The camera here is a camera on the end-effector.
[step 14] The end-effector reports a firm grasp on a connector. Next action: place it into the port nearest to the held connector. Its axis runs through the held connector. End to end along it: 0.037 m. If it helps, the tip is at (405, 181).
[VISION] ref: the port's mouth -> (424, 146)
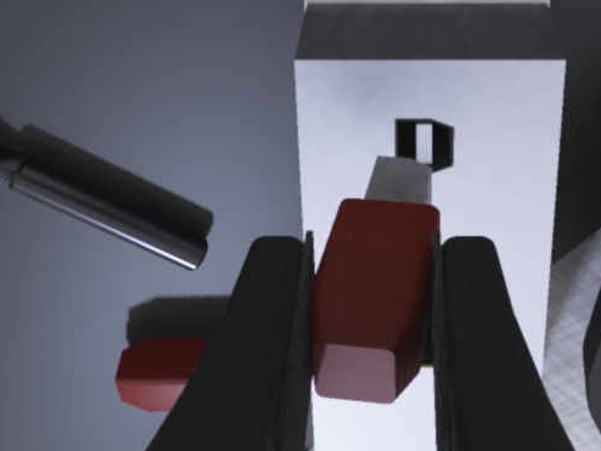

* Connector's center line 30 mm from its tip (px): (365, 332)
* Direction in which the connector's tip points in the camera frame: [0.15, -0.51, 0.85]
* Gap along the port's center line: 11.1 mm
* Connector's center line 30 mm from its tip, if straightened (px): (405, 321)
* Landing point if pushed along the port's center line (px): (405, 142)
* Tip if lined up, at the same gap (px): (425, 186)
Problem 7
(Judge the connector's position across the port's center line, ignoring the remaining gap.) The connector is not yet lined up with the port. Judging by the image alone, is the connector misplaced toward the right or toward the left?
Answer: Toward the left
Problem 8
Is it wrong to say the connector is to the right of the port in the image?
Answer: Yes
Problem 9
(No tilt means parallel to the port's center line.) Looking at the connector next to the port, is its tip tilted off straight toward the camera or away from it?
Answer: Its tip is tilted off toward the camera.
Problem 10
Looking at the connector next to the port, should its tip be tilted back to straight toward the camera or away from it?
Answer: Its tip should be tilted back away from the camera.
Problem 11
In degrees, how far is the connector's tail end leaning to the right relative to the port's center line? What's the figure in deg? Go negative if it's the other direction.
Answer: -9
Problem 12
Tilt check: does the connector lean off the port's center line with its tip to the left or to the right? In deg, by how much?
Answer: Right, 9°
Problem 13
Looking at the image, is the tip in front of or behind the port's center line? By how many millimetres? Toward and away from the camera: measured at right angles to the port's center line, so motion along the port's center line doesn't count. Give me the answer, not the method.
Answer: In front, 0.8 mm
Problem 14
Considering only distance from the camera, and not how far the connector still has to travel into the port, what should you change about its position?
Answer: Move it farther from the camera
